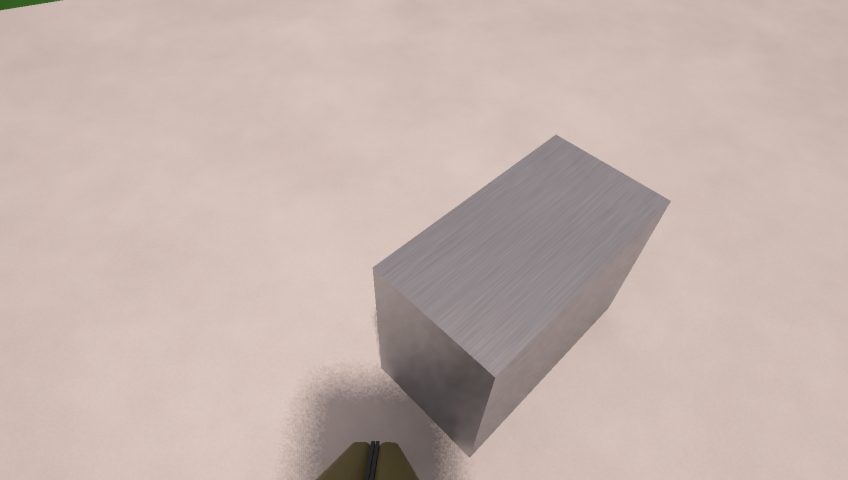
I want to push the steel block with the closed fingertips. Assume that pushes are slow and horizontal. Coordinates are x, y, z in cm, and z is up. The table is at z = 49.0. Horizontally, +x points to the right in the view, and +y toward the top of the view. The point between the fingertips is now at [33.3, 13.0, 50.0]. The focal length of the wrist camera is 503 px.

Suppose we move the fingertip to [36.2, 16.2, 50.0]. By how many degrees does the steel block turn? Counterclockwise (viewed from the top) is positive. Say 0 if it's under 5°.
0

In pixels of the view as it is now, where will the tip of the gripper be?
[470, 361]

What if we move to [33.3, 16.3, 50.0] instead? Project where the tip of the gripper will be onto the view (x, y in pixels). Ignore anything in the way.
[381, 357]

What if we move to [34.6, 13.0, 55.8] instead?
[424, 377]

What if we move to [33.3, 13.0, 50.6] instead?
[374, 457]
